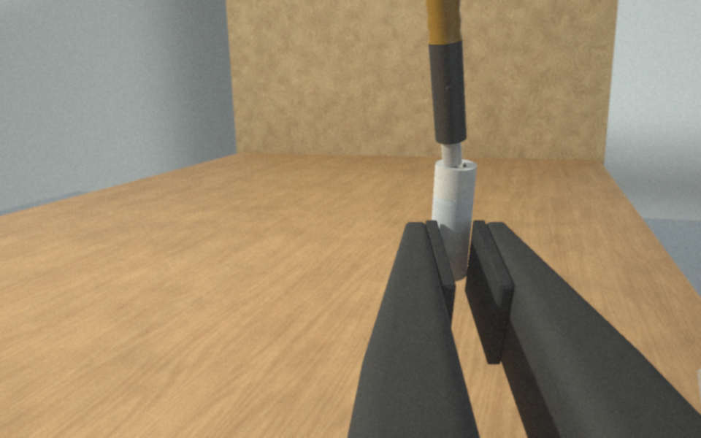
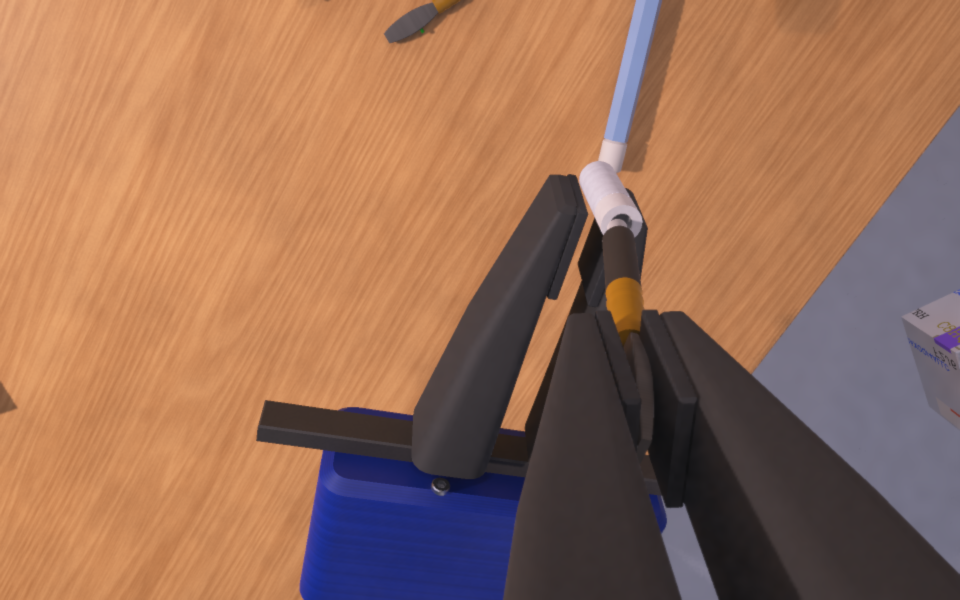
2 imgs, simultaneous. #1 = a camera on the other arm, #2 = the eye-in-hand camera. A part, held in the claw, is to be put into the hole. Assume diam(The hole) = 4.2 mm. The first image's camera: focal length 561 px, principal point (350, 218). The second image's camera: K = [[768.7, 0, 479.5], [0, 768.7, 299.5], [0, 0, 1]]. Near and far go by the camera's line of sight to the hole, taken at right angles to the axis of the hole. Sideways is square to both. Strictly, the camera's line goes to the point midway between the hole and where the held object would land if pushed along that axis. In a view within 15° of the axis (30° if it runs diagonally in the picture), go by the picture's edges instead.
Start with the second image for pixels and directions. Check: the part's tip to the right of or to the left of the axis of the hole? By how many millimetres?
left, 1.0 mm
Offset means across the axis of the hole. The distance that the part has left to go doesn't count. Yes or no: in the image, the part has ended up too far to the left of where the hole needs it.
Yes
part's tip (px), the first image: (452, 163)
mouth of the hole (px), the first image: (456, 164)
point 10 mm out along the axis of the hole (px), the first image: (460, 113)
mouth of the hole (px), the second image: (621, 224)
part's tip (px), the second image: (616, 227)
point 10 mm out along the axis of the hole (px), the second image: (633, 247)
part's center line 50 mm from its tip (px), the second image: (635, 397)
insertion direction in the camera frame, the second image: [-0.06, -0.50, 0.86]
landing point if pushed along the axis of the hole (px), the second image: (616, 226)
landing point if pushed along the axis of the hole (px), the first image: (452, 165)
